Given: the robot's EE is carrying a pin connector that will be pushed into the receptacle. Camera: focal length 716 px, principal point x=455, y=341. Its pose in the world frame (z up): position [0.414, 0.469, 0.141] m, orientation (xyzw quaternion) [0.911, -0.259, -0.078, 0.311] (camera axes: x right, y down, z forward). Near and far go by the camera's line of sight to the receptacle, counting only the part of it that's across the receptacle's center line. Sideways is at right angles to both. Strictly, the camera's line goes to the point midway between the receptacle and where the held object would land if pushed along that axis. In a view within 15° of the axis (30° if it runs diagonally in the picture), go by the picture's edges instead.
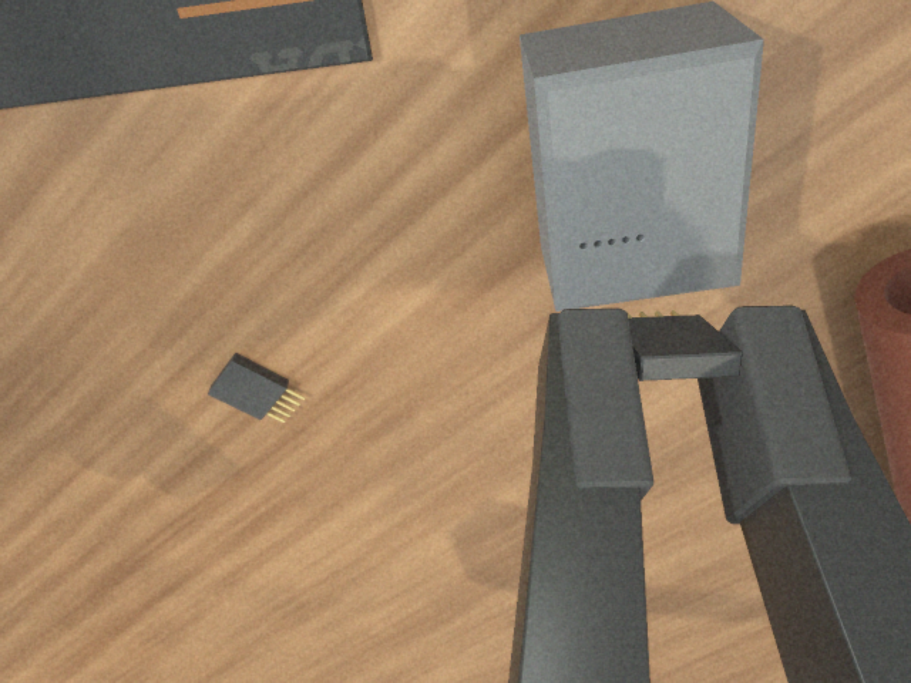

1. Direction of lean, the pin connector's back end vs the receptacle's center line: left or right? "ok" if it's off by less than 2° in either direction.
right
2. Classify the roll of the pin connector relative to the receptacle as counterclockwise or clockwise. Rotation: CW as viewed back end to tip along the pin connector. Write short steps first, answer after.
Across its tip, its midline runs from x=607, y=316 to x=675, y=313
Matched to the receptacle, that would run from x=607, y=321 to x=675, y=308
So it's rolled about 9° clockwise
Answer: clockwise
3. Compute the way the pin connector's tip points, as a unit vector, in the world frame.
[-0.19, -0.20, -0.96]
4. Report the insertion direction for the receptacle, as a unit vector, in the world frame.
[0.00, 0.00, -1.00]
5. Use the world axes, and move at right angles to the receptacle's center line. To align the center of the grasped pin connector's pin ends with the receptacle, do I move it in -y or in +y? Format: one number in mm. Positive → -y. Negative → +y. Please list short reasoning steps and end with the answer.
Move right ≈ -0.3 mm, along [0.99, -0.10, 0.00]
Move away from the camera ≈ -1.9 mm, along [-0.10, -0.99, 0.00]
y: -0.3 × -0.1 + -1.9 × -0.99 = 1.9 mm
Answer: -1.9
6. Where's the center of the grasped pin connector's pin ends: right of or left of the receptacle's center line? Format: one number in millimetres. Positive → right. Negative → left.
0.3
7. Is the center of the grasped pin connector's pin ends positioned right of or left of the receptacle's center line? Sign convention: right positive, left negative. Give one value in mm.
0.3
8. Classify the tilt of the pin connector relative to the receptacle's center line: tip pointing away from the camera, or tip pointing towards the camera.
away
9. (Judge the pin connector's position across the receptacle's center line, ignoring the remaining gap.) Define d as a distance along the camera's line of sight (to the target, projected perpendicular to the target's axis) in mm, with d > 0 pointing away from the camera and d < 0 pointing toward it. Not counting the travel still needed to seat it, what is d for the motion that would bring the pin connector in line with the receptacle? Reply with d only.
-1.9
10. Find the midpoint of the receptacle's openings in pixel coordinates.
x=611, y=242
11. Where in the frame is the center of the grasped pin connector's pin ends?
x=641, y=314
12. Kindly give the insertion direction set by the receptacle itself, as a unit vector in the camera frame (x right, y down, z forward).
[-0.02, -0.61, 0.79]
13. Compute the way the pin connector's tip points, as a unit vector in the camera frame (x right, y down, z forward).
[-0.07, -0.37, 0.93]
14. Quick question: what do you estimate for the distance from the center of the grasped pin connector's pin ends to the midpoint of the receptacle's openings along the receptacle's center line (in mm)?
20.4 mm
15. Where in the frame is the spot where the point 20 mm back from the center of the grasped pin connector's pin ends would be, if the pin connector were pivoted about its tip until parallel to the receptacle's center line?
x=674, y=398
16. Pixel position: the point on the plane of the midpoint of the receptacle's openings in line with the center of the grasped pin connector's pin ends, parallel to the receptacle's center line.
x=616, y=249
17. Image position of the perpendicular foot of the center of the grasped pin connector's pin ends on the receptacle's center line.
x=636, y=306
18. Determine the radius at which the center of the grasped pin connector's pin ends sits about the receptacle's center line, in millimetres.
1.9 mm
